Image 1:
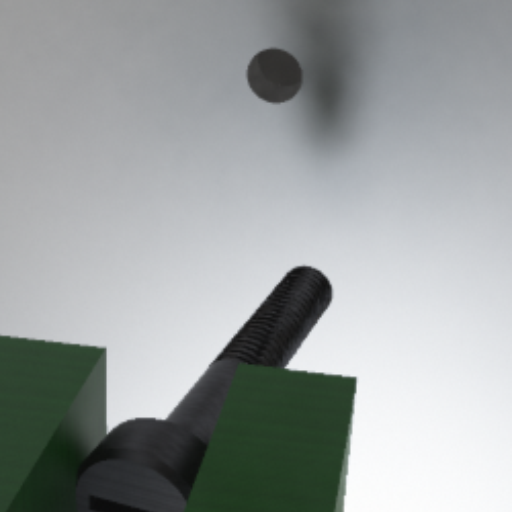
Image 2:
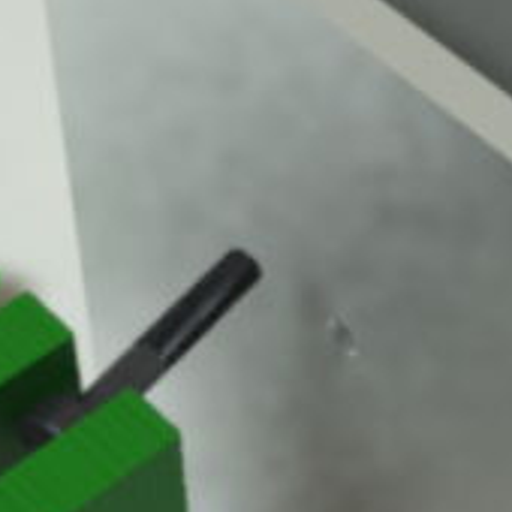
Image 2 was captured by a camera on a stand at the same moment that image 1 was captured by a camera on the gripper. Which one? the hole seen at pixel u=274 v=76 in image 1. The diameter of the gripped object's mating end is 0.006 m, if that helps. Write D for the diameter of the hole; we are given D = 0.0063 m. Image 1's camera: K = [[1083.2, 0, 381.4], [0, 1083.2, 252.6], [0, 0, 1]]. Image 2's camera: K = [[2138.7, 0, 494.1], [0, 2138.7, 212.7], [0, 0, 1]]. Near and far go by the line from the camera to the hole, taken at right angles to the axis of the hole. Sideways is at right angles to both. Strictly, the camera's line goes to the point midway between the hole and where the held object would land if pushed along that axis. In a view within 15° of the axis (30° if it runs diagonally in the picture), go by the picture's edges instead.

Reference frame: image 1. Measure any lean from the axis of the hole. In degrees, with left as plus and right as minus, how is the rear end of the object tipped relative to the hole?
+11°

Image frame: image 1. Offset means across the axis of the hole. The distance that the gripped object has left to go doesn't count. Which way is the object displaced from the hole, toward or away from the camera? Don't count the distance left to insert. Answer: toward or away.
away

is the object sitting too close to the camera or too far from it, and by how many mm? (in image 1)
too far from the camera, 17.1 mm

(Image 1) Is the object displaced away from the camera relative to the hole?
Yes

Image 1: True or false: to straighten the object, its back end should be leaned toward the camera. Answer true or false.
true

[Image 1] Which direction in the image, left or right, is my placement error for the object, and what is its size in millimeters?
Right, 12.3 mm

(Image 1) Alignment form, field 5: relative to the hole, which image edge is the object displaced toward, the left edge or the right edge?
Right edge
